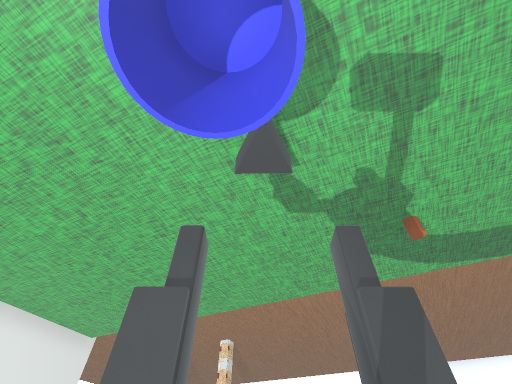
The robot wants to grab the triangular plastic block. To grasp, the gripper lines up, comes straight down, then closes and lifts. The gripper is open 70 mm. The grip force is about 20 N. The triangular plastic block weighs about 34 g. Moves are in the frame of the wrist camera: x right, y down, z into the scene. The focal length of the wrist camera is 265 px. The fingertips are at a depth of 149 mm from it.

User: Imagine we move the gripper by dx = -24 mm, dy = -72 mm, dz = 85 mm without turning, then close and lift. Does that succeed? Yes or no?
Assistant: No

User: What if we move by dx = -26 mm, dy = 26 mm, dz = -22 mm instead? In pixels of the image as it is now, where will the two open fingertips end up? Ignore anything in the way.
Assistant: (143, 296) and (289, 296)

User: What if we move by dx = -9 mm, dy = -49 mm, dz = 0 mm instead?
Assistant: (191, 148) and (316, 147)

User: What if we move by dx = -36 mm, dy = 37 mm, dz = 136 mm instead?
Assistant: (197, 248) and (262, 248)

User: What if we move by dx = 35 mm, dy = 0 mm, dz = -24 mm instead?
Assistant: (271, 243) and (421, 243)

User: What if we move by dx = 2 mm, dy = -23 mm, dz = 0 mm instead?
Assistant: (210, 194) and (334, 194)

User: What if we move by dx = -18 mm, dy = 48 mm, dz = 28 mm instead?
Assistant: (187, 299) and (292, 299)

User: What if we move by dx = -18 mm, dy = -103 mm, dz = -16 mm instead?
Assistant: (164, 35) and (304, 34)
